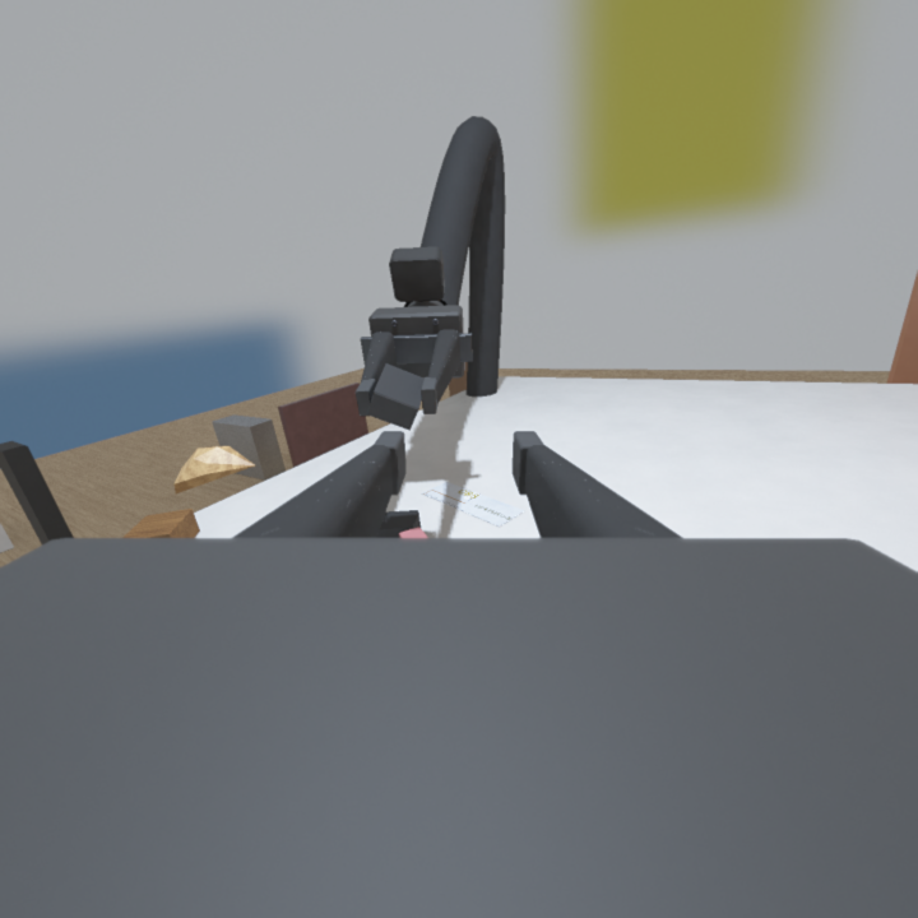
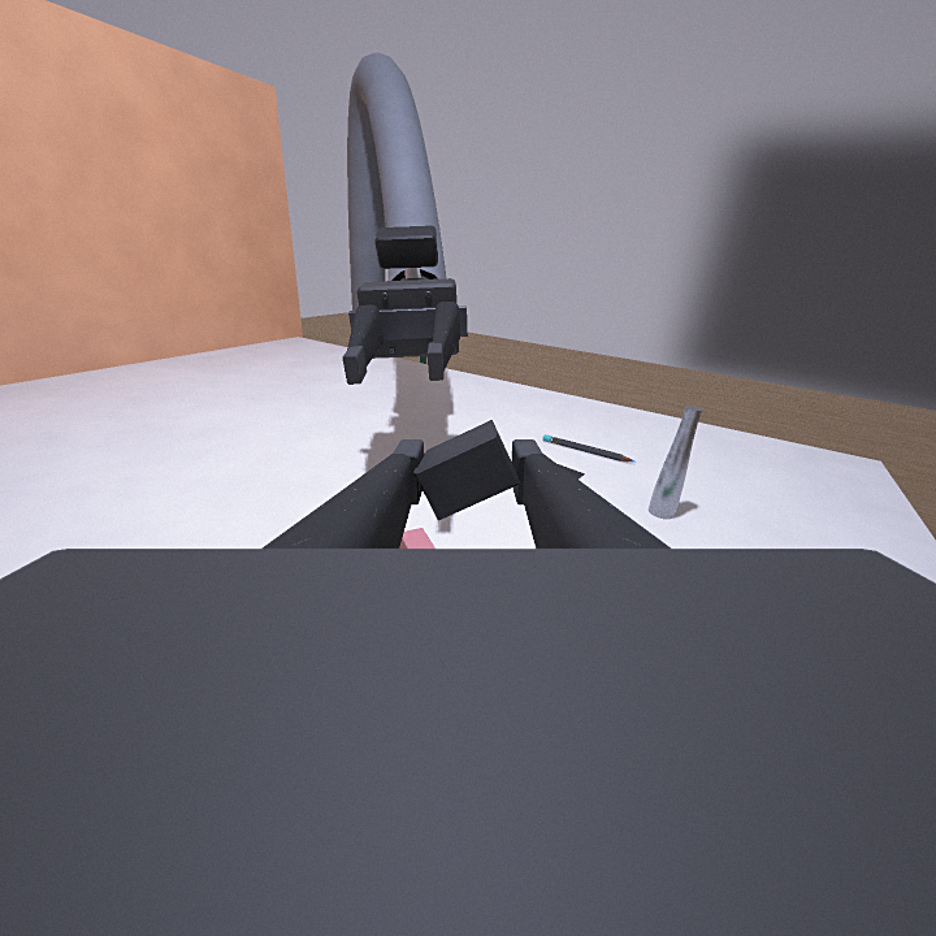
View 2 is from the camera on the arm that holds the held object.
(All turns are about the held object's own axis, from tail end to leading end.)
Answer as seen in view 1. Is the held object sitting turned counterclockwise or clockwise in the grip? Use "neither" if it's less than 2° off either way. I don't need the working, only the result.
Clockwise
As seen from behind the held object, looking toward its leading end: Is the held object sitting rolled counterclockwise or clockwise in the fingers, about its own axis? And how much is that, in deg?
Counterclockwise, 25°
